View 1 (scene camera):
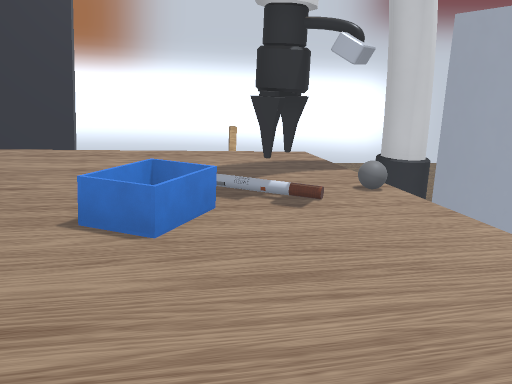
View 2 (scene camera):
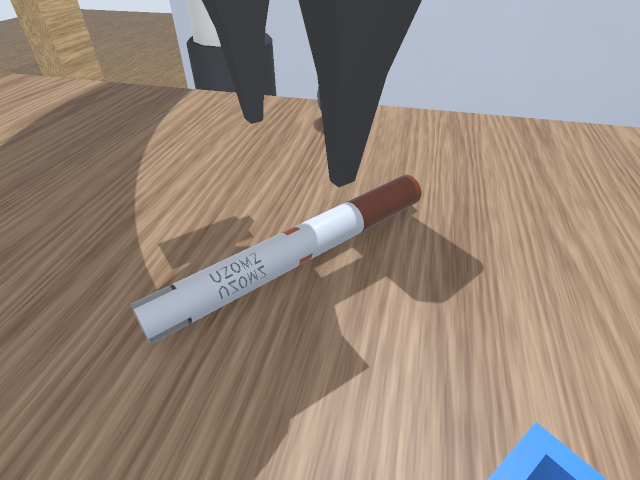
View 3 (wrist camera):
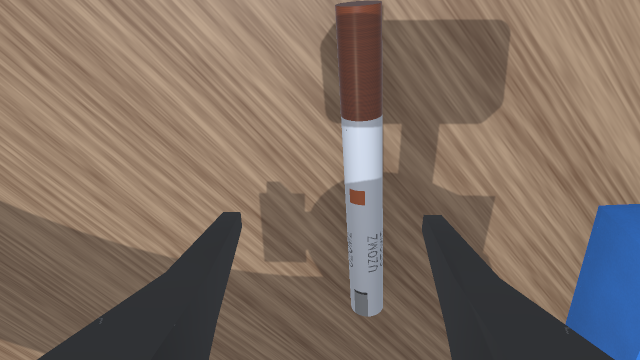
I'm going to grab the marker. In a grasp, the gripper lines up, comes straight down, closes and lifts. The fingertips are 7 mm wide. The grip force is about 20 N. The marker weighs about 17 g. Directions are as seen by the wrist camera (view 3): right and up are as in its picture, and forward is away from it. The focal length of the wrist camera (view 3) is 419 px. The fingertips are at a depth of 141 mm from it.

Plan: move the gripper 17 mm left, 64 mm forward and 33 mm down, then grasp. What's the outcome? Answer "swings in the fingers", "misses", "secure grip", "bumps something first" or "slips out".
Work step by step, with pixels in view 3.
Open fingertips: (231, 273) and (355, 276)
Their height above the table: 6 mm
Way in: a finger hits the marker at (366, 285).
Answer: bumps something first

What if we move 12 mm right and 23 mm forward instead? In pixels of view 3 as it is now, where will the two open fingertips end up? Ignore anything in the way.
(282, 213) and (438, 215)

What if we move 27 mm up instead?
(241, 138) and (422, 140)
